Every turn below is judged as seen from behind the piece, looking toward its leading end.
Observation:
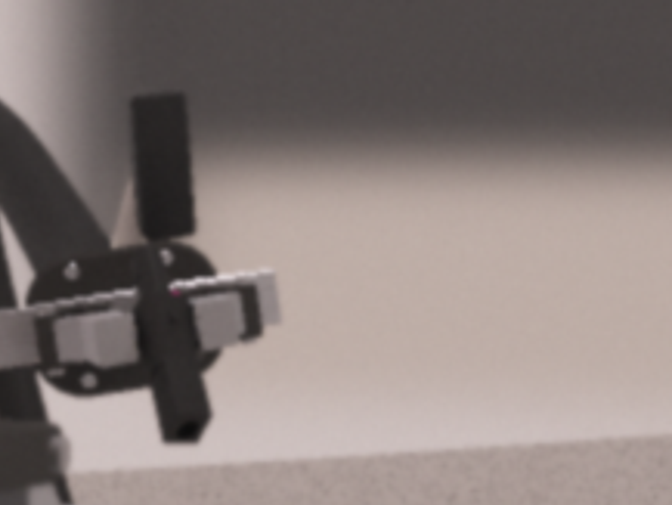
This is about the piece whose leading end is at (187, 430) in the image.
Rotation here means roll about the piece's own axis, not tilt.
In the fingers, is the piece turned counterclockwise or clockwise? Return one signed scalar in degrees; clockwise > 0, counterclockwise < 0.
-18
